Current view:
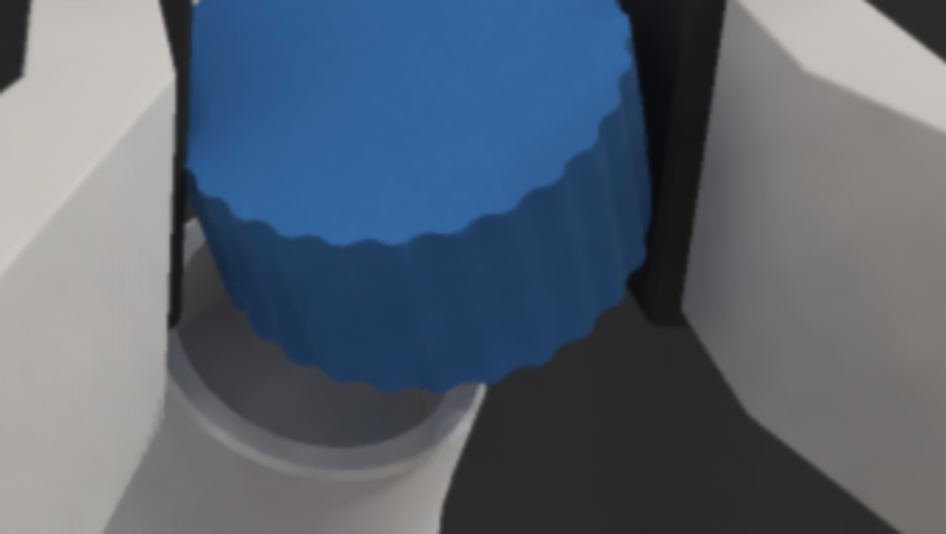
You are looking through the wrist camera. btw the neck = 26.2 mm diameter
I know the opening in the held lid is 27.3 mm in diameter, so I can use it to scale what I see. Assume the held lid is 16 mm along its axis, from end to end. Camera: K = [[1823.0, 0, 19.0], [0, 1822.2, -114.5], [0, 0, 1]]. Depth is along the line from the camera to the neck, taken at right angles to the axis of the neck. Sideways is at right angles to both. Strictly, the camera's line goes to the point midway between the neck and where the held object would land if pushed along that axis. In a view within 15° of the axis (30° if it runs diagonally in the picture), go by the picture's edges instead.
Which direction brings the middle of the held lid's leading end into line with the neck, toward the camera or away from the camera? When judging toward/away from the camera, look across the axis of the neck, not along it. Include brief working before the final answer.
Lower end at (425, 204), neck at (316, 322)
Gap along the axis ≈ 13.0 mm
Pushed straight on, it lands at (388, 315)
Its miss has a component of 31.2 px away from the camera
Scale that way ≈ 10.4 px/mm
Offset = 31.2 / 10.4 = 3.0 mm
Answer: Toward

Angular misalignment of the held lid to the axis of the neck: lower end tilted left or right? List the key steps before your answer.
Lower end at (425, 204)
10 mm back along its center line: (400, 112)
If it were straight, that would be at (457, 108)
The difference has a component of 53.3 px left
At about 15.16 px/mm, that's 53.3 / 15.16 = 3.5 mm
Its top leans asin(3.5 / 10) = 20° that way, so its lower end points right
Answer: Right

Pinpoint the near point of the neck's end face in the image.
(271, 456)

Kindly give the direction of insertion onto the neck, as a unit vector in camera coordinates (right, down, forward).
[-0.07, 0.76, 0.64]

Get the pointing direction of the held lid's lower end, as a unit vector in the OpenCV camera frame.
[0.31, 0.73, 0.61]

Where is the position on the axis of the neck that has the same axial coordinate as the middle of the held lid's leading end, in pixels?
(348, 211)
